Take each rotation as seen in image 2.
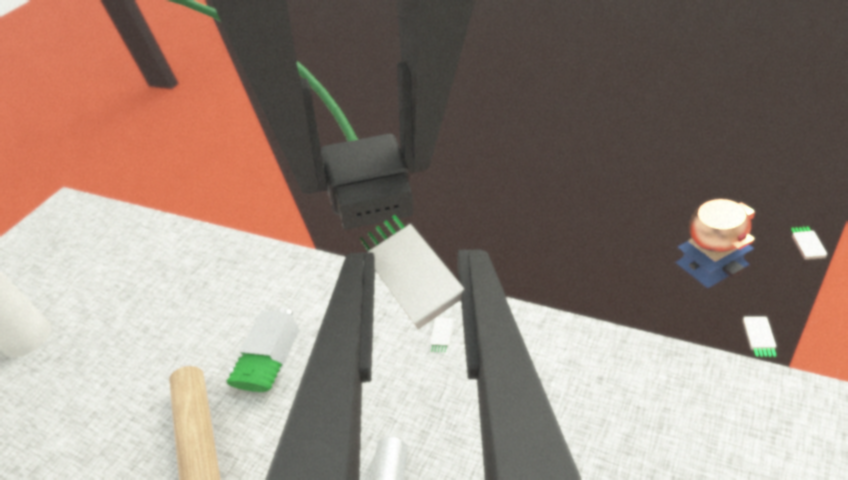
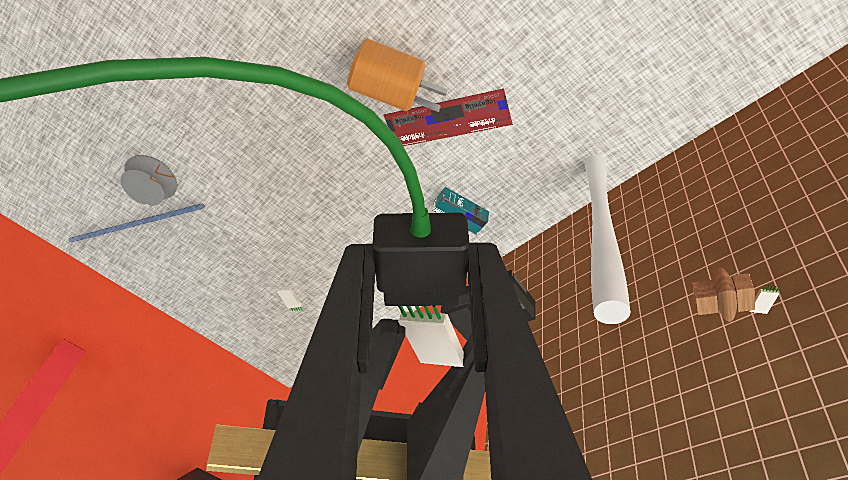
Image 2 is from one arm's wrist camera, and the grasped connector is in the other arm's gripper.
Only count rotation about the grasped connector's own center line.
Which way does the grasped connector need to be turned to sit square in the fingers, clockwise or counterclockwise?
Counterclockwise
